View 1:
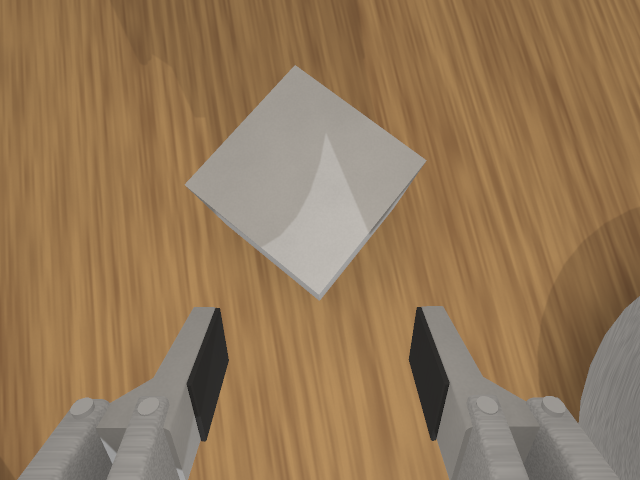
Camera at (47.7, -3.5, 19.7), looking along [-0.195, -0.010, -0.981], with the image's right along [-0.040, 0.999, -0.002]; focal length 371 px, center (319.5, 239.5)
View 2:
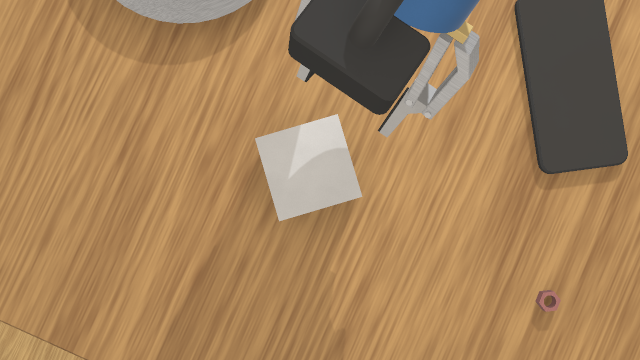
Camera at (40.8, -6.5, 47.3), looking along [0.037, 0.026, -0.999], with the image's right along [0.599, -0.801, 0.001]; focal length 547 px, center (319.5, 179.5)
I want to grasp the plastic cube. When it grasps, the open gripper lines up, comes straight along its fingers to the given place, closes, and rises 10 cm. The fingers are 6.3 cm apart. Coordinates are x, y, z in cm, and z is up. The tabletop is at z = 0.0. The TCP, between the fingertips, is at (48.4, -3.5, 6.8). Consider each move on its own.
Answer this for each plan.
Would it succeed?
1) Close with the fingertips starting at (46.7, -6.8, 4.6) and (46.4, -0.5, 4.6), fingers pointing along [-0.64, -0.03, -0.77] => No.
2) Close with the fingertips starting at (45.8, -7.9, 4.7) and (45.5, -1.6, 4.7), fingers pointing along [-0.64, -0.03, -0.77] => No.
